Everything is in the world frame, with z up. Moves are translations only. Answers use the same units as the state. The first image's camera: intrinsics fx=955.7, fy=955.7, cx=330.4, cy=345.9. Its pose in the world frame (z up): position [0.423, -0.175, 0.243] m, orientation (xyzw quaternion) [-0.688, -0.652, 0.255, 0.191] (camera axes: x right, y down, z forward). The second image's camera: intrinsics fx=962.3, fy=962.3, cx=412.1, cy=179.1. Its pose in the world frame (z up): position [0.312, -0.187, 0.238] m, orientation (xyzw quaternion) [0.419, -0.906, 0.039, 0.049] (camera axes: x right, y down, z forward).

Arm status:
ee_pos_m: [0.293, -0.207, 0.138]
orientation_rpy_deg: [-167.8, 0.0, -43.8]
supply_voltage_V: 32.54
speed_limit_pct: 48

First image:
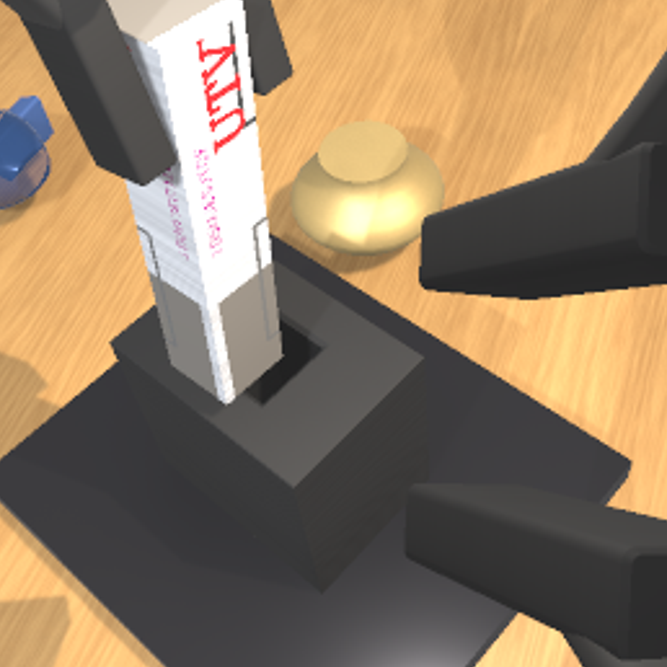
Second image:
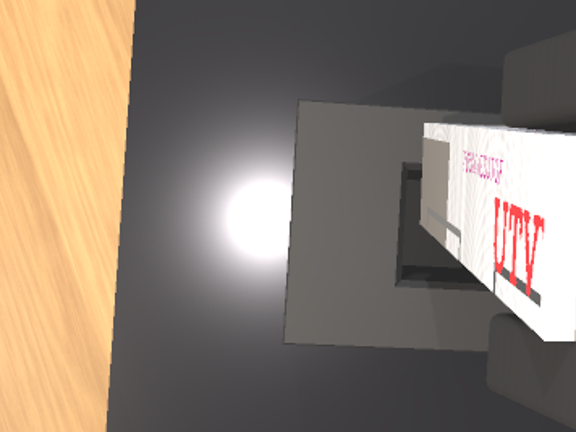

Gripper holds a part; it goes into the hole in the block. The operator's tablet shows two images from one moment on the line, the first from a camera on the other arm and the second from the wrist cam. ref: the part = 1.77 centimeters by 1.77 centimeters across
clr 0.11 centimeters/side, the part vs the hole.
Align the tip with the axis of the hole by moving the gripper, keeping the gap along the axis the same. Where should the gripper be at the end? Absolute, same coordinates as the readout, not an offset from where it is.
[0.287, -0.200, 0.138]
